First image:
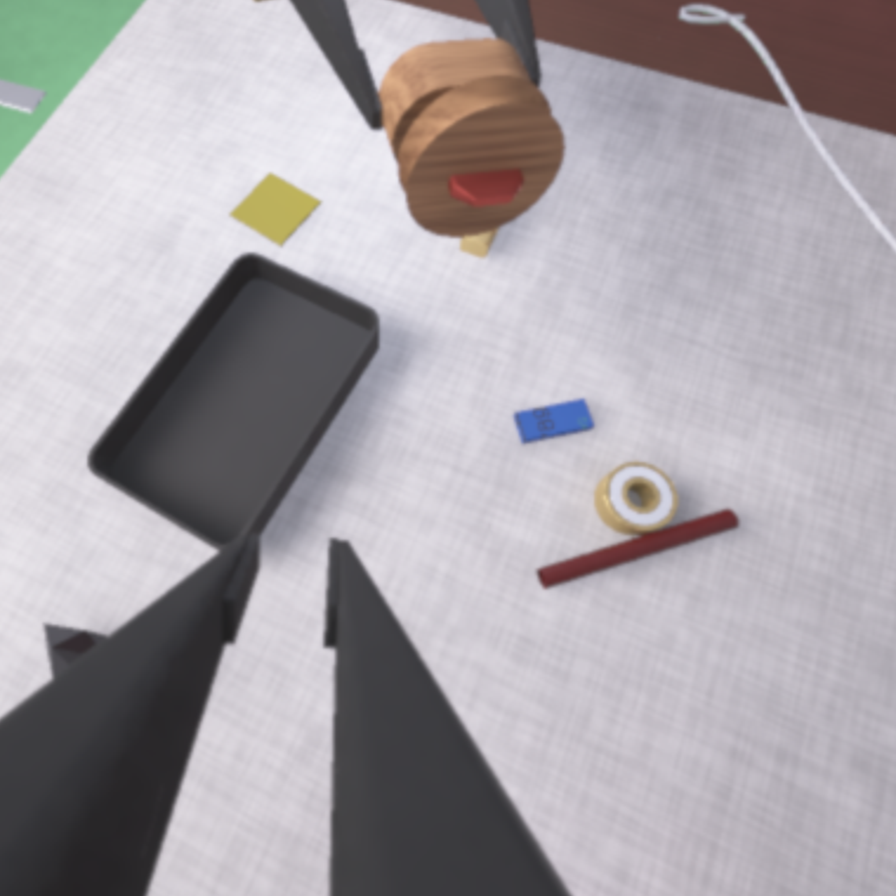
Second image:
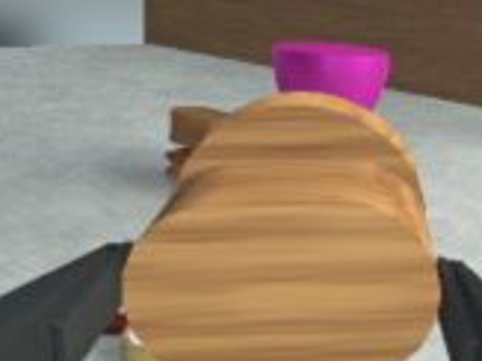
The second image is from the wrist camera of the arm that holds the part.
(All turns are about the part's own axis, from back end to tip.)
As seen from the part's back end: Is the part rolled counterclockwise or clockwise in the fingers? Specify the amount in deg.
5.8 degrees counterclockwise

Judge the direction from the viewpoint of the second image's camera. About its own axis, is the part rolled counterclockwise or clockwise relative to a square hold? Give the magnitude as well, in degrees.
5.8 degrees counterclockwise

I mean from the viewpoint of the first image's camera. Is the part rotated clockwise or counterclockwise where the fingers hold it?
Clockwise
